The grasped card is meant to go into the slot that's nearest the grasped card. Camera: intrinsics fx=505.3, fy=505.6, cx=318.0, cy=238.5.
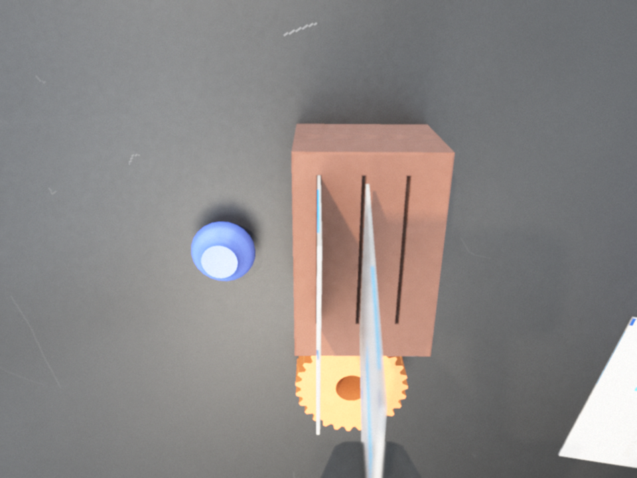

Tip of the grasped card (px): (363, 265)
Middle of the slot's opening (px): (360, 254)
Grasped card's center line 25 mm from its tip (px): (365, 311)
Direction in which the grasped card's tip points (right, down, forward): [0.06, -0.46, 0.89]
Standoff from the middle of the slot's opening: 9.5 mm
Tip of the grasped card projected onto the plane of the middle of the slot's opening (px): (361, 251)
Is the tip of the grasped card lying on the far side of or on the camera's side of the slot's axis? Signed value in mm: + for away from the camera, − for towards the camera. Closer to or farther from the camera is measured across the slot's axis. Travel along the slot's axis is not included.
-1.0
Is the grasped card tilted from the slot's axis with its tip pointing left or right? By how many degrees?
4.0° right
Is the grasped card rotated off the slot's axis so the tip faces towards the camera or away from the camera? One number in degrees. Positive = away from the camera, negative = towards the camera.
-2.1
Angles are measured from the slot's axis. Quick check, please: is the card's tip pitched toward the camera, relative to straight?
Yes
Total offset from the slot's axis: 1.1 mm
